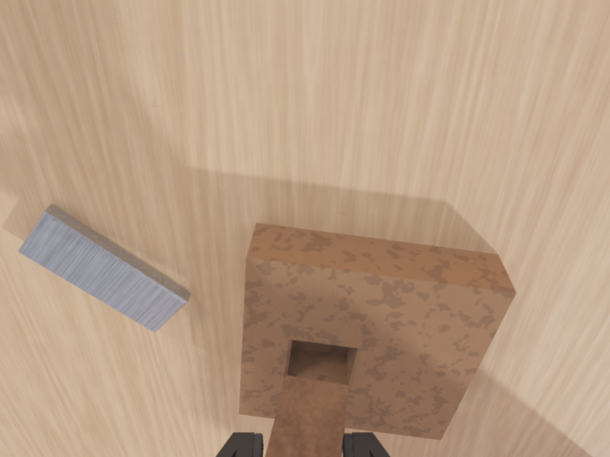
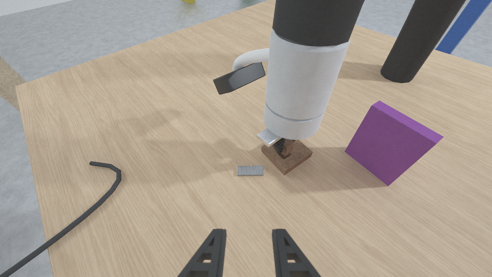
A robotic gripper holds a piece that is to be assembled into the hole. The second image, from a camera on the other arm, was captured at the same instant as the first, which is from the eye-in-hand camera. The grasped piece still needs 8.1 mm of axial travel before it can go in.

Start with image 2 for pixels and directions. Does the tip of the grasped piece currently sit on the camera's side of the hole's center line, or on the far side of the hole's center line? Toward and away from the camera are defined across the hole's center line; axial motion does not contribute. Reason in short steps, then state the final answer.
Image 2: leading end at [285, 150], hole at [284, 153]
Image 1: leading end at [316, 398], hole at [320, 367]
Let g be the gap along the axis, d the offset away from image 2's camera, and s the offset to the right in image 2
s ≈ 0.4 mm
In image 2 it looks 4.0 mm out along the axis: 0.59 g + 0.81 d = 4.0
In image 1 it looks 6.9 mm out along the axis: 0.78 g - 0.35 d + 0.52 s = 6.9
Solving: g = 8.1 mm, d = -1.0 mm
=> camera's side

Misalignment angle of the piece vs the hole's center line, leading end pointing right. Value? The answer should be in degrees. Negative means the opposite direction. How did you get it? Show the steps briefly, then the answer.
Leading end at [285, 150]
20 mm back along its center line: [286, 143]
If it were straight, that would be at [286, 142]
The difference has a component of 0.4 px left
At about 0.72 px/mm, that's 0.4 / 0.72 = 0.6 mm
Its rear end leans asin(0.6 / 20) = 2° that way, so its leading end points right
=> +2

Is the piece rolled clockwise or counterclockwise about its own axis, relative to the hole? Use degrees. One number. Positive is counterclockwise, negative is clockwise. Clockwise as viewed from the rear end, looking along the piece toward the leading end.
+6

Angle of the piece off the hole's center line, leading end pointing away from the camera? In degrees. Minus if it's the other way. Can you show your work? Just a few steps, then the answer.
If it were straight, the piece would be seen about 37° from end-on
It's seen about 30° from end-on
Its rear end leans 37 - 30 = 7° towards the camera, so its leading end points away from the camera
=> +7
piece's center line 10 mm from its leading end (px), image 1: [309, 438]
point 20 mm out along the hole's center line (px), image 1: [317, 444]
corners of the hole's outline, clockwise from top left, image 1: [291, 342], [358, 350], [347, 391], [286, 383]
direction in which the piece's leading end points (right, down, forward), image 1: [0.19, -0.59, 0.78]
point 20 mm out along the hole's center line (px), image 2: [285, 145]
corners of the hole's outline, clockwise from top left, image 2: [277, 152], [284, 147], [291, 154], [283, 159]
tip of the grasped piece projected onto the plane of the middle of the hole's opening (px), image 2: [284, 153]
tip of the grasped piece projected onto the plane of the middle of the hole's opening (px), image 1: [318, 370]
